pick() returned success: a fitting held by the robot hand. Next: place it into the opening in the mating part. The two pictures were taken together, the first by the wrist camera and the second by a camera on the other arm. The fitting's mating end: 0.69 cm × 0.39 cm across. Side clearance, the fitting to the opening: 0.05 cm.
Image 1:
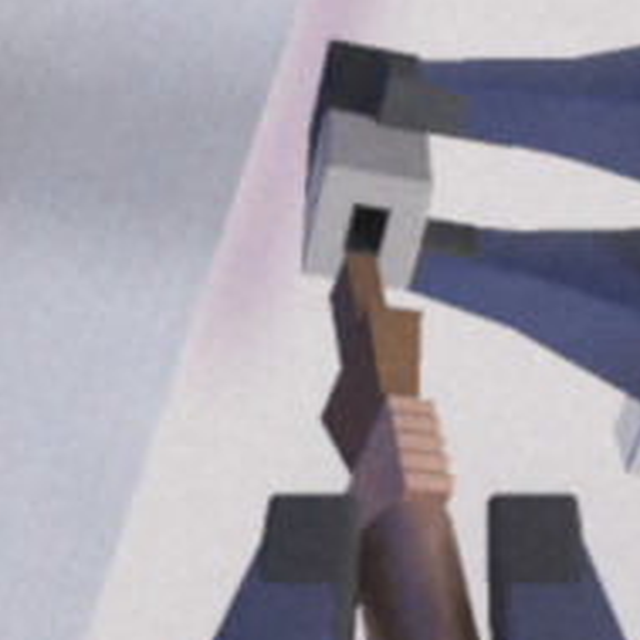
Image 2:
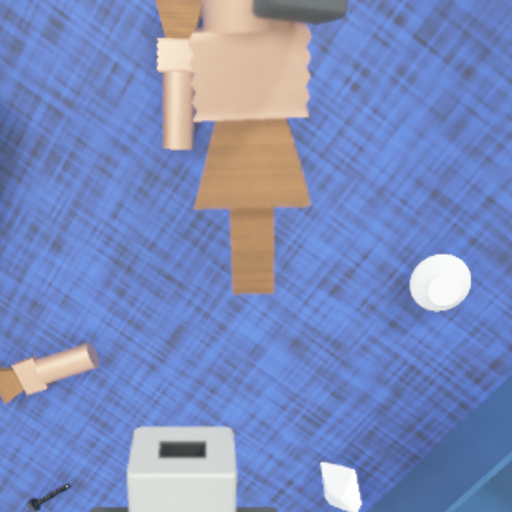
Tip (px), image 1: [352, 275]
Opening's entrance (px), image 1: [366, 230]
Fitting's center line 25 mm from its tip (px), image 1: [381, 431]
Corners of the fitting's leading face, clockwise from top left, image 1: [345, 251], [376, 256], [358, 299], [328, 294]
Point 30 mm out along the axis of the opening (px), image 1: [368, 365]
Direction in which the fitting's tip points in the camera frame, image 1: [-0.17, -0.58, 0.80]
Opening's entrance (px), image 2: [182, 449]
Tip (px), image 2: [253, 289]
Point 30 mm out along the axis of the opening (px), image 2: [180, 292]
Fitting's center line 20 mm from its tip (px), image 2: [251, 171]
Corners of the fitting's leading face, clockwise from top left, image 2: [233, 284], [274, 283], [274, 294], [232, 294]
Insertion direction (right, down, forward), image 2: [0.00, 0.90, 0.44]
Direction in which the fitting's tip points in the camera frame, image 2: [0.06, 0.83, 0.55]
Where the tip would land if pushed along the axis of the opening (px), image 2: [247, 435]
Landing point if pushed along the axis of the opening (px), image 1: [352, 153]
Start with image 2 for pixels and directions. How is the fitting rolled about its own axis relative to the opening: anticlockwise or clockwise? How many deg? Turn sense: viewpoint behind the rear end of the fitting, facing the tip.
6° clockwise
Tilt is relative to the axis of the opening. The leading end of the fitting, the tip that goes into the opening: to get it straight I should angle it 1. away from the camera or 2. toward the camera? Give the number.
2
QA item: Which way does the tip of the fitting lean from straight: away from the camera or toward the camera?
The tip leans 8° away from the camera.
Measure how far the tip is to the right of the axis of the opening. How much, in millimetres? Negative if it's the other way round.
+12.0
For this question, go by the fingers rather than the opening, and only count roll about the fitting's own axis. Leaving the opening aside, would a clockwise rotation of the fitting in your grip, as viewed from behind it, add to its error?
Yes
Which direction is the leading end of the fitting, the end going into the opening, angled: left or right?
right
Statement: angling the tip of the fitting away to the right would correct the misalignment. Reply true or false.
false
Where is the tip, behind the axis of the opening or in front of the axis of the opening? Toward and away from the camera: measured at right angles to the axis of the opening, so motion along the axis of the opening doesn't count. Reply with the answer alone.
Behind
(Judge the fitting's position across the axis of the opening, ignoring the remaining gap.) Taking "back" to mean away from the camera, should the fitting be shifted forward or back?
forward
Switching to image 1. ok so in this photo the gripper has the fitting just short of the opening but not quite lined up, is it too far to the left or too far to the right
too far to the left
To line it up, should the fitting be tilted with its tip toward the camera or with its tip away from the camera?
Tilt it 5° with its tip away from the camera.
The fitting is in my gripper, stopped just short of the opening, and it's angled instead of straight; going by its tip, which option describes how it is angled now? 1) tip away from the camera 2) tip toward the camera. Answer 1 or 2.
2
